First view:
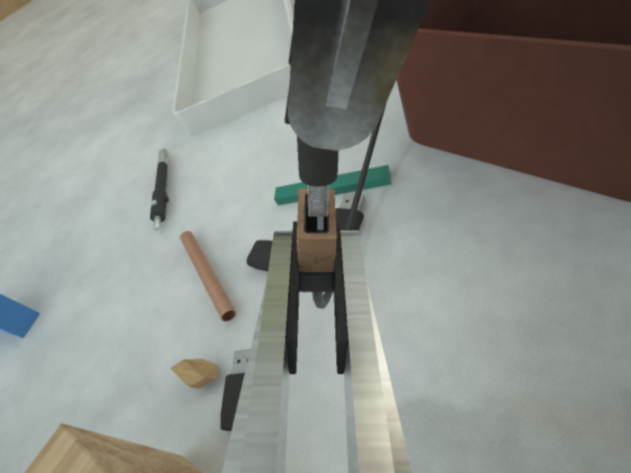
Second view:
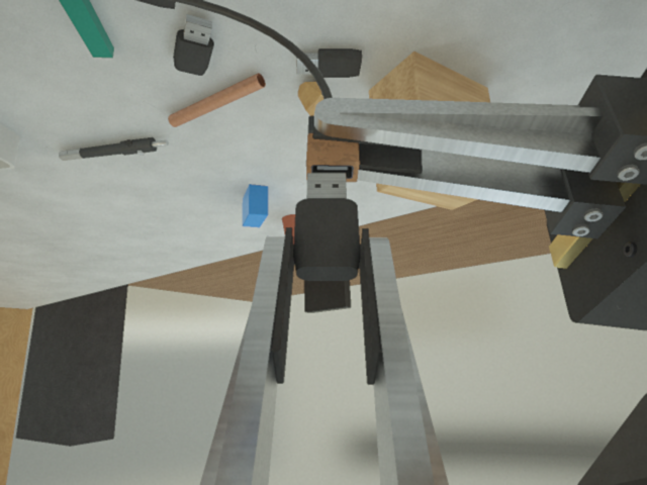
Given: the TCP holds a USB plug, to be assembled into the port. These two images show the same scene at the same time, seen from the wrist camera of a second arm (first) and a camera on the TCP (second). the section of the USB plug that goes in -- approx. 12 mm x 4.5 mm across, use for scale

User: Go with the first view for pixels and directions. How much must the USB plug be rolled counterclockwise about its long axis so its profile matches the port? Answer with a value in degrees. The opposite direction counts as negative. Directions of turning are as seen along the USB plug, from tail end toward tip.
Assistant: -1
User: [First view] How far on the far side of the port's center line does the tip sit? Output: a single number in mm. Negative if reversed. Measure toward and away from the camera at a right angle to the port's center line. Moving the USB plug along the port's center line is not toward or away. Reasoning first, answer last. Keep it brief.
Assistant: The first view: tip at [318, 198], port at [316, 212]
The second view: tip at [326, 177], port at [332, 171]
Let g be the gap along the axis, d the offset away from the first view's camera, and s the offset to the right in the first view
s ≈ 0.3 mm
In the first view it looks 3.4 mm out along the axis: 0.69 g + 0.72 d = 3.4
In the second view it looks -1.8 mm across the axis (right is positive): -1.0 d + 0.03 s = -1.8
Solving: g = 3.0 mm, d = 1.8 mm
So: 1.8
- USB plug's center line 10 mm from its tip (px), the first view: [317, 166]
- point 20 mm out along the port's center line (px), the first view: [316, 144]
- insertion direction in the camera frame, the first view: [0.00, 0.65, 0.76]
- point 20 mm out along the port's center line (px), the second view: [332, 220]
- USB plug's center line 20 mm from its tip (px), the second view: [326, 227]
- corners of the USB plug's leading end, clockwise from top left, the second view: [307, 172], [345, 172], [345, 182], [307, 182]
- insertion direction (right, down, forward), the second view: [0.02, -0.81, 0.59]
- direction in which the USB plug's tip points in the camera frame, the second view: [0.00, -0.81, 0.59]
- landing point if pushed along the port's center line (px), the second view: [326, 171]
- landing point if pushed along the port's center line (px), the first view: [318, 206]
